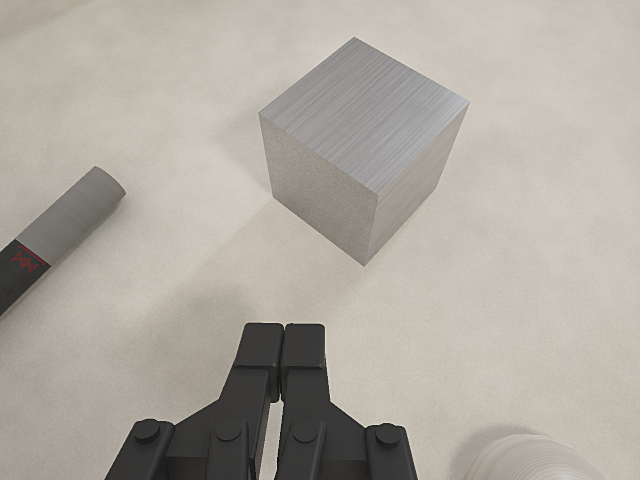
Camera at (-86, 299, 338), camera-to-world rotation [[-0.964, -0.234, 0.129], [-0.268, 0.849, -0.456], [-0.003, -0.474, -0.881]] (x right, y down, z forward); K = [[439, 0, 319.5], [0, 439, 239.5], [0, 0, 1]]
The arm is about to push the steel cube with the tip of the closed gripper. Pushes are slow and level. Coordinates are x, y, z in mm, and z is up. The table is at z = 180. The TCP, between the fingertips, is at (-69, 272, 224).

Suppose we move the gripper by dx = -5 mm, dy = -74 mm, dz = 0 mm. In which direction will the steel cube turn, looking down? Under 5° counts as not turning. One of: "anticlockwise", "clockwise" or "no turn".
anticlockwise

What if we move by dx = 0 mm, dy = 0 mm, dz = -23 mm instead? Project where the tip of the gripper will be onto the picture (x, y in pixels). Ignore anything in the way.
(290, 361)

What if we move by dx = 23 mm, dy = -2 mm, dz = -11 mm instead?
(214, 323)
